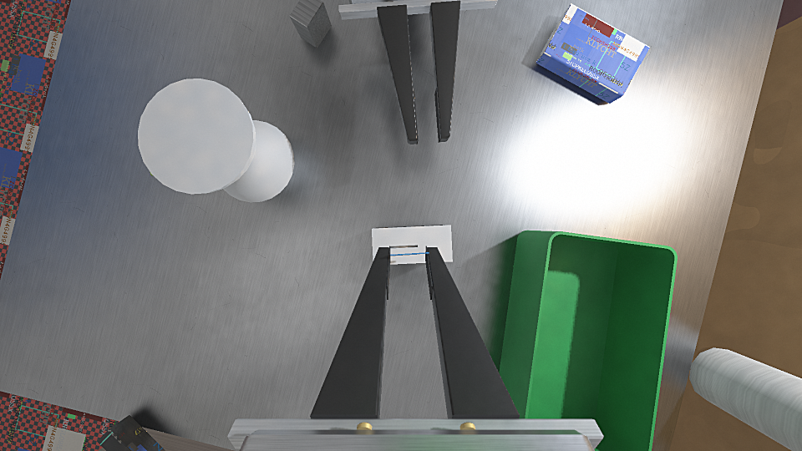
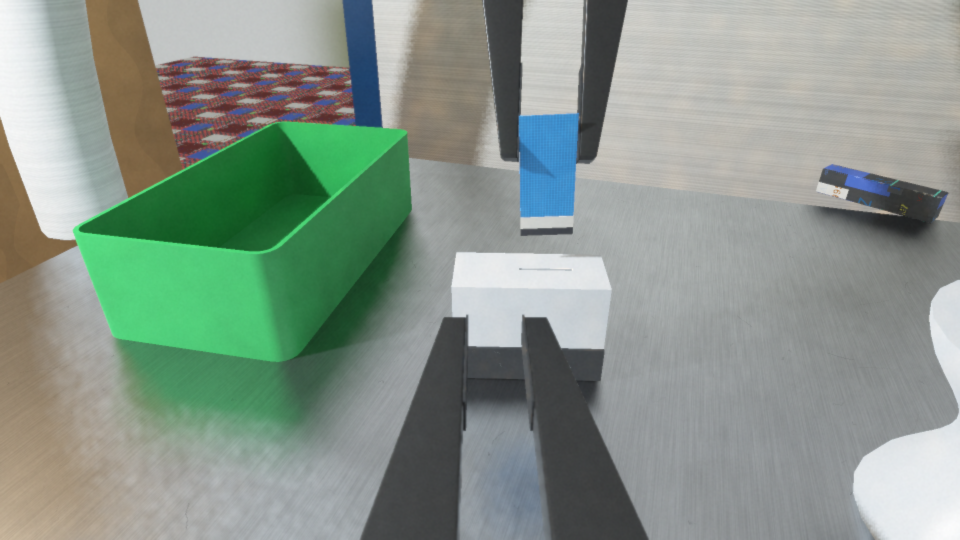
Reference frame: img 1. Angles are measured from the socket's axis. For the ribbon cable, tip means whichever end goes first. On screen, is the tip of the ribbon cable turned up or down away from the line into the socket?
down
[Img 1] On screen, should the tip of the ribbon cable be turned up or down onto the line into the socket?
up
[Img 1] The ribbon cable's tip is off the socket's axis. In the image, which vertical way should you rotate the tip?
Up
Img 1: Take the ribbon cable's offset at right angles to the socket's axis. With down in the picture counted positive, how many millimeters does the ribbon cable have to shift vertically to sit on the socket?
-5 mm
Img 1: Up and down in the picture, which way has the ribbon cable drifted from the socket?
Down
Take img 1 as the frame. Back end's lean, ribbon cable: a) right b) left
a
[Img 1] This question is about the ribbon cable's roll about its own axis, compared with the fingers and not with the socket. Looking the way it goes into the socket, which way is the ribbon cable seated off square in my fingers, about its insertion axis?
Counterclockwise
